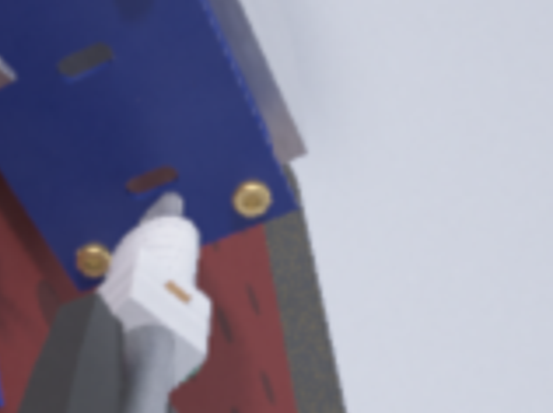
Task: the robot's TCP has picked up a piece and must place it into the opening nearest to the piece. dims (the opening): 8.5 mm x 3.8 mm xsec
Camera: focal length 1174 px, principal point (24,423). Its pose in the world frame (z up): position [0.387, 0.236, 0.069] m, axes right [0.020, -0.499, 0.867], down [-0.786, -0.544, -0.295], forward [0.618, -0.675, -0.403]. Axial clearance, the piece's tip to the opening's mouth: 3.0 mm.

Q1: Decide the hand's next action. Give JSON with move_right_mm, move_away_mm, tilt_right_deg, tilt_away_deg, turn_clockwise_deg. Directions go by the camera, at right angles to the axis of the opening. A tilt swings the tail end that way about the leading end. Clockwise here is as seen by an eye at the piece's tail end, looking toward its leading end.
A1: {"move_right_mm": -1.7, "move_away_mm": -2.2, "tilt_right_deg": 4, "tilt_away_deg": 9, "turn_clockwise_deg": 24}

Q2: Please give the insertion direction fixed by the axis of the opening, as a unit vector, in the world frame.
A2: [0.99, -0.14, 0.00]

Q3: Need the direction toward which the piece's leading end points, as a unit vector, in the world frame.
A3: [0.95, -0.31, 0.00]

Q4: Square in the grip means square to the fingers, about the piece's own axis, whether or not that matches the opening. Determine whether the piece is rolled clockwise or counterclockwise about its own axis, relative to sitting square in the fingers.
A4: Counterclockwise

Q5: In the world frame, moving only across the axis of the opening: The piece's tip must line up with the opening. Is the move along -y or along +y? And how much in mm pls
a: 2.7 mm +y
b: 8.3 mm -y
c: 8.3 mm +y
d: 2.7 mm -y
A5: a

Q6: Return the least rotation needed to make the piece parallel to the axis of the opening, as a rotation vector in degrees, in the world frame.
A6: [0, 0, 10]

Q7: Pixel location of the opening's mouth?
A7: (151,182)

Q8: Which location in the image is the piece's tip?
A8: (162,206)

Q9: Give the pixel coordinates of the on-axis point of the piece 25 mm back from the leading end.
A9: (147,286)

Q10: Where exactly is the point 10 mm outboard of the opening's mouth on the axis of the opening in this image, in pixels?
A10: (150,220)

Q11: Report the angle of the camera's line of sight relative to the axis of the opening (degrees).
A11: 33

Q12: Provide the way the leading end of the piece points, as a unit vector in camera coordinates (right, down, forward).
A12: [0.17, -0.58, 0.80]

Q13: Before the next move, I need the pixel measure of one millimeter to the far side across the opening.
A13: 5.6

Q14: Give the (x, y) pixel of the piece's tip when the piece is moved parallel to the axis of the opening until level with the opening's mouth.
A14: (162,195)
